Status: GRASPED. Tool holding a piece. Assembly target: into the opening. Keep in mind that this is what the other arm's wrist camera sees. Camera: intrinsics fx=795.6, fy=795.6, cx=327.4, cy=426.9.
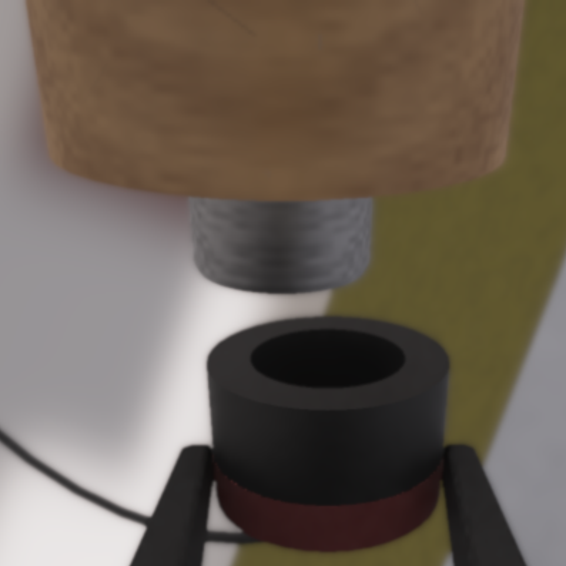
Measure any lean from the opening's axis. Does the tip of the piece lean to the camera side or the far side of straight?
It leans to the far side, by 2°.
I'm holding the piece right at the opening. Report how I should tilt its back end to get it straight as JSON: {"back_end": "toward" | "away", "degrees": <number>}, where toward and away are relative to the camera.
{"back_end": "away", "degrees": 2}
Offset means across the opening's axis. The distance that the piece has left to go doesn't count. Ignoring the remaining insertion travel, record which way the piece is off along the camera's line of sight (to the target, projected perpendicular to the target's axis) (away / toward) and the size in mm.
Toward, 18 mm
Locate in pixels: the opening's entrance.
(327, 356)
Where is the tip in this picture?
(282, 265)
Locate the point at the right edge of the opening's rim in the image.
(405, 355)
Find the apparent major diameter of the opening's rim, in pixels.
155 px
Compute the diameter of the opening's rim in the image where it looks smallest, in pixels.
60 px
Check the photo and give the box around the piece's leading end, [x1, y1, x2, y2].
[198, 240, 365, 295]
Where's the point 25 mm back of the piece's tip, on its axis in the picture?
(279, 45)
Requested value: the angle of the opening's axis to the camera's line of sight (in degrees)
67 degrees
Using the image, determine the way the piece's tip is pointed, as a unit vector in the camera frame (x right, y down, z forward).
[-0.02, 0.87, 0.50]
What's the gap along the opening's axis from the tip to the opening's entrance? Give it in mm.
20 mm
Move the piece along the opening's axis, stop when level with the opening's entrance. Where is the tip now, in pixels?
(286, 406)
